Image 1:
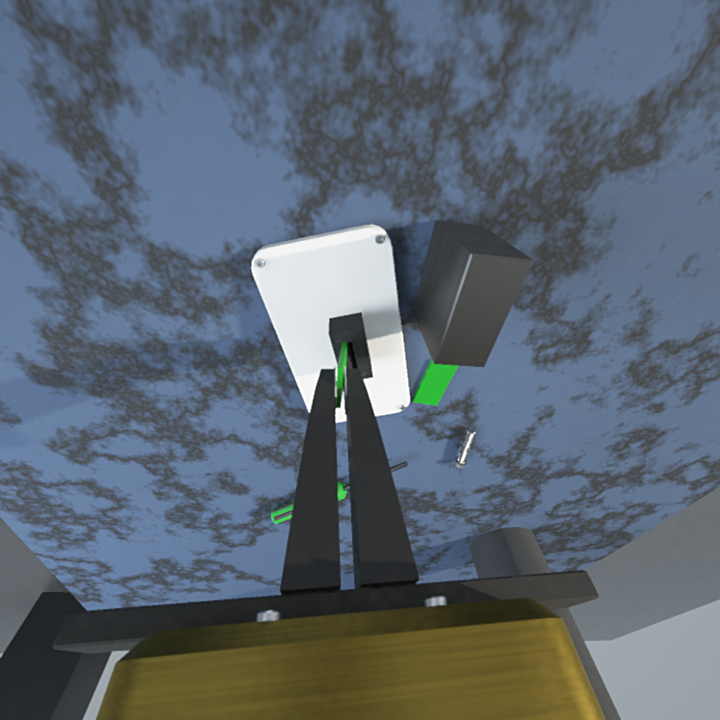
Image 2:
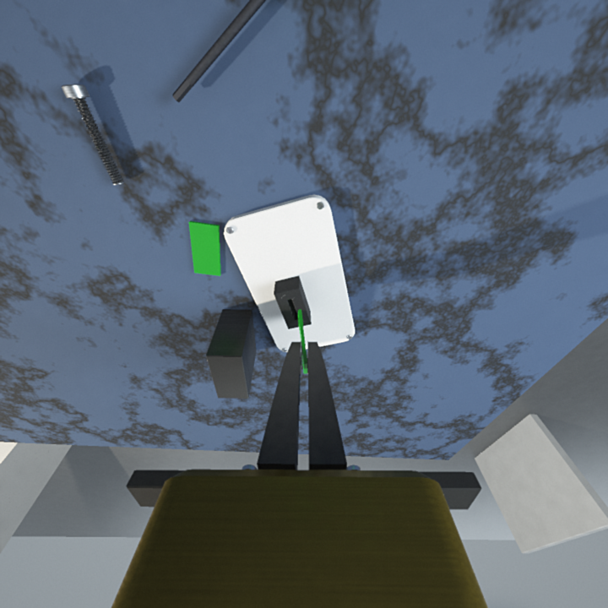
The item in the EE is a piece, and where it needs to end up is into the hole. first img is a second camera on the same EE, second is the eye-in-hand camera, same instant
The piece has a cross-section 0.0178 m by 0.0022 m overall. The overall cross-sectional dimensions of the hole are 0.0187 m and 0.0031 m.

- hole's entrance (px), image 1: [352, 357]
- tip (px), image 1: [344, 358]
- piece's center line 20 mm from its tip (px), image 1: [341, 372]
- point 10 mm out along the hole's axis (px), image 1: [353, 369]
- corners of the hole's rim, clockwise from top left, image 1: [345, 343], [351, 342], [358, 370], [352, 371]
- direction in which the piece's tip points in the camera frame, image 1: [0.01, -0.32, 0.95]
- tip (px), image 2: [299, 316]
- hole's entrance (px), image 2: [293, 310]
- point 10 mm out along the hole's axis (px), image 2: [293, 319]
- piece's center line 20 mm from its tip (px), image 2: [302, 343]
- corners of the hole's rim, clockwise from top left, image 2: [287, 300], [291, 299], [299, 319], [295, 320]
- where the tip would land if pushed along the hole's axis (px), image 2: [299, 312]
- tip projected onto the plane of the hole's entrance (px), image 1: [344, 353]
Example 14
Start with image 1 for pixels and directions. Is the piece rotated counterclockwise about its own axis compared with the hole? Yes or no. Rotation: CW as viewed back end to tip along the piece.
no
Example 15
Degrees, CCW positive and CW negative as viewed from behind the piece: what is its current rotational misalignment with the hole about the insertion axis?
-14°
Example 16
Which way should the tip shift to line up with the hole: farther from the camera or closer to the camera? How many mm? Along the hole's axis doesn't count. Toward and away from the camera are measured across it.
2.5 mm farther
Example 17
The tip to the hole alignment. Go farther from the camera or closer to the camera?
farther
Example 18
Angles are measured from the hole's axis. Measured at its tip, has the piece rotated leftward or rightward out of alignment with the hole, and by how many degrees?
Rightward, 3°
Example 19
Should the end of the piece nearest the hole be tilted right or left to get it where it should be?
left
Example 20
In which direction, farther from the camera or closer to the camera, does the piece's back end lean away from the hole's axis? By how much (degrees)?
19° closer
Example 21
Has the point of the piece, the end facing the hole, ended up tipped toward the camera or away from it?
Away from it
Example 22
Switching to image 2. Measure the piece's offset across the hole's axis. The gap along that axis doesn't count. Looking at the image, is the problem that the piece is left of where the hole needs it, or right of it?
It's right of it.
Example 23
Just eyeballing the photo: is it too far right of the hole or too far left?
It's too far right.
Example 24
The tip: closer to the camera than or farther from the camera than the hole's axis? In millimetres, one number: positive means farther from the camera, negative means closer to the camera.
2.0
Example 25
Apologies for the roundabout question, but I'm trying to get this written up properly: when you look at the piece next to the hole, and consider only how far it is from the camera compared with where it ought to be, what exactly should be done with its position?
Move it closer to the camera
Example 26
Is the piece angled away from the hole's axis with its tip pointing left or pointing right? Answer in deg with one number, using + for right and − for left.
-5
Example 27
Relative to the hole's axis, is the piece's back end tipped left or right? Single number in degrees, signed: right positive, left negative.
5
